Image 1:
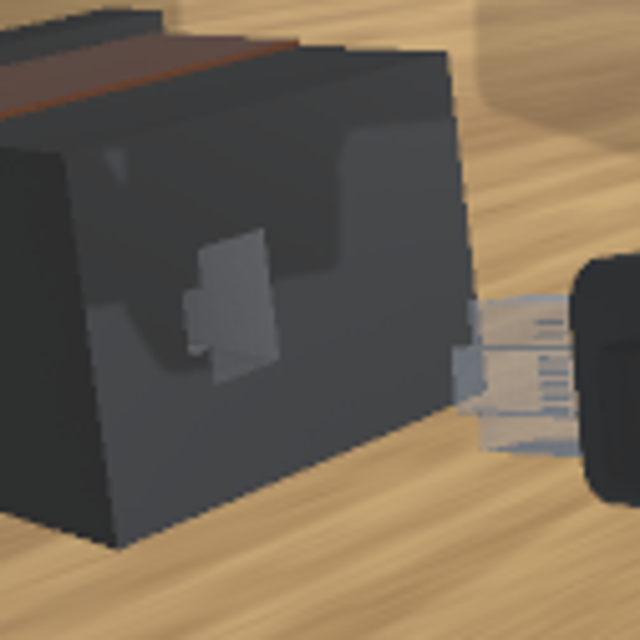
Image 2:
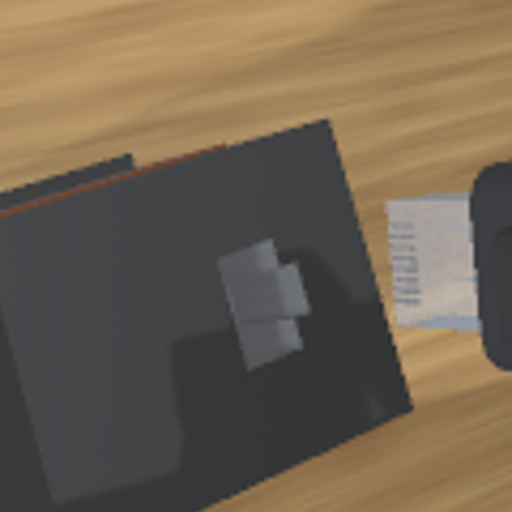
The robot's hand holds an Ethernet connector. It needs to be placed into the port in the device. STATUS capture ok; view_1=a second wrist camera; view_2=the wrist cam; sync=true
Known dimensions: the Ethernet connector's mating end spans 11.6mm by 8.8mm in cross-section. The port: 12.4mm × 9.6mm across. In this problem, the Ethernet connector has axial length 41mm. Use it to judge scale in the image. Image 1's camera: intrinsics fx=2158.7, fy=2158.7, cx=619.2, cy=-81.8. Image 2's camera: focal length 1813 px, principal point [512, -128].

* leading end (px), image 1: [504, 371]
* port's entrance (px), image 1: [239, 305]
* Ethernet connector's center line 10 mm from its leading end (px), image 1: [589, 373]
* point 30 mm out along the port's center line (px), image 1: [468, 347]
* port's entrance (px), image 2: [260, 303]
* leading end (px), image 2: [415, 258]
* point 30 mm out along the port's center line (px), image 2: [424, 277]
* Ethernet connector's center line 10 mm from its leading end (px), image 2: [486, 260]
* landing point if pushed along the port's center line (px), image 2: [241, 288]
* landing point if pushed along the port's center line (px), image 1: [257, 324]
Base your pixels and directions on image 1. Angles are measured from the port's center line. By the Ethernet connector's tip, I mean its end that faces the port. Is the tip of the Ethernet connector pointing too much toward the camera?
No
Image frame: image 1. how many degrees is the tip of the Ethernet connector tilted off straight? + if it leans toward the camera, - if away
-5°
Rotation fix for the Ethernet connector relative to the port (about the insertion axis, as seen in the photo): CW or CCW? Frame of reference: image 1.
CCW
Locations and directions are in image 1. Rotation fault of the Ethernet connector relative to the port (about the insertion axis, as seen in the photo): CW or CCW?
CW
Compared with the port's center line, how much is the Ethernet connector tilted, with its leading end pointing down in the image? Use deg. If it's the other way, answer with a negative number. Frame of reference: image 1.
+6
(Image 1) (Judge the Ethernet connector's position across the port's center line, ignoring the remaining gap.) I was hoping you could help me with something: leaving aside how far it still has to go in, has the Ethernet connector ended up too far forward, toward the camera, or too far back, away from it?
back
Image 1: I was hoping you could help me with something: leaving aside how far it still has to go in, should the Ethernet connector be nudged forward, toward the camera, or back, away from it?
forward
